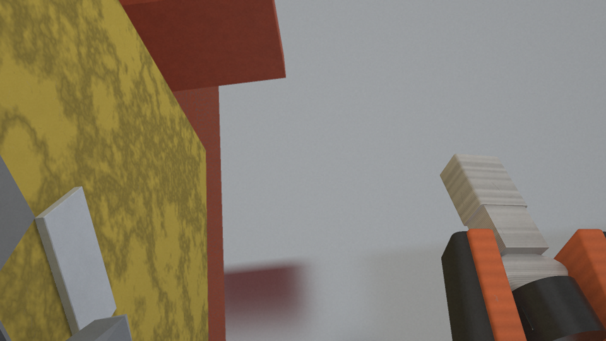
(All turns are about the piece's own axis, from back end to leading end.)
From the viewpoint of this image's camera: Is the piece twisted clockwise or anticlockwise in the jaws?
clockwise

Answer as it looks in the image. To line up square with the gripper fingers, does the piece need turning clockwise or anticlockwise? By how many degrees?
anticlockwise, 15°
